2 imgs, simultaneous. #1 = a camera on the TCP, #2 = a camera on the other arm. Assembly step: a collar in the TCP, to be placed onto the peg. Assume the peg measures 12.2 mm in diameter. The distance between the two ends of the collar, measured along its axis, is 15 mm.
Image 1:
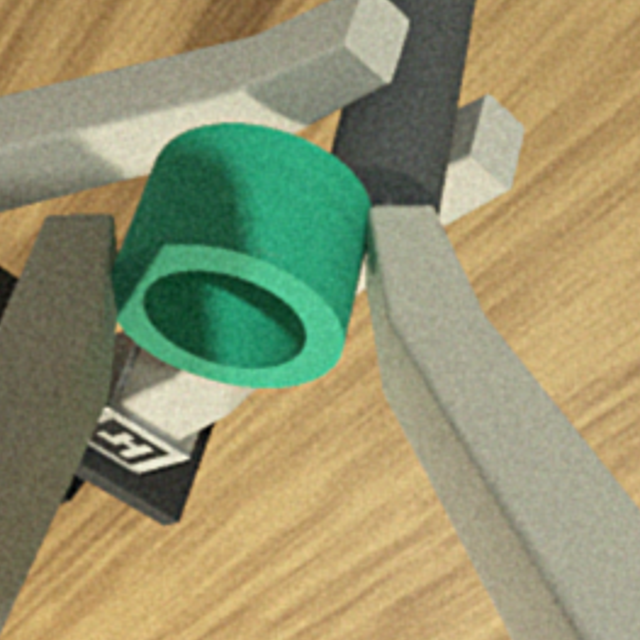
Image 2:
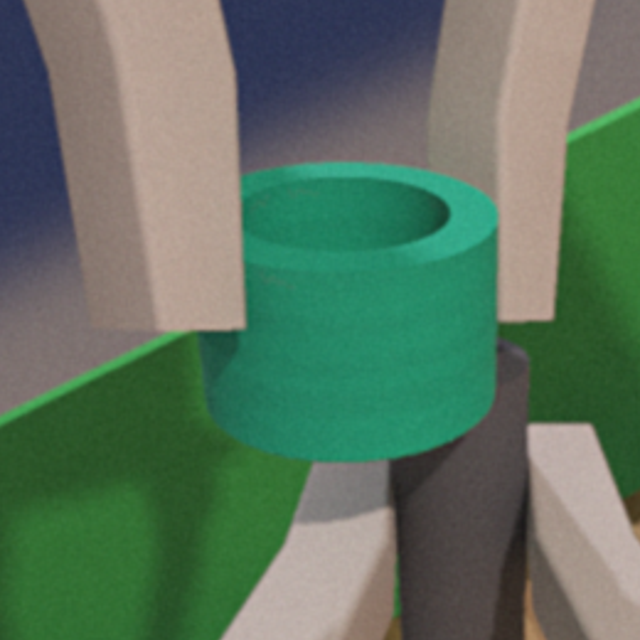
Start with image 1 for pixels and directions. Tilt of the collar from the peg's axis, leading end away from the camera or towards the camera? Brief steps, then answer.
Leading end at (262, 199)
10 mm back along its center line: (237, 279)
If it were straight, that would be at (238, 277)
The difference has a component of 3.0 px away from the camera
At about 6.33 px/mm, that's 3.0 / 6.33 = 0.5 mm
Its back end leans asin(0.5 / 10) = 3° that way, so its leading end points towards the camera
Final answer: towards
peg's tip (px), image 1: (378, 208)
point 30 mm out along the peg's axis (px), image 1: (320, 473)
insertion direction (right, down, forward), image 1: [0.18, -0.74, 0.65]
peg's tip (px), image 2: (458, 360)
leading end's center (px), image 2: (352, 390)
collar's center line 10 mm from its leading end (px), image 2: (347, 273)
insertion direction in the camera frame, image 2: [-0.03, 0.87, 0.49]
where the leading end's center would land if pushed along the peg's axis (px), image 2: (353, 402)
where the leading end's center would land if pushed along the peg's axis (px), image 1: (264, 192)
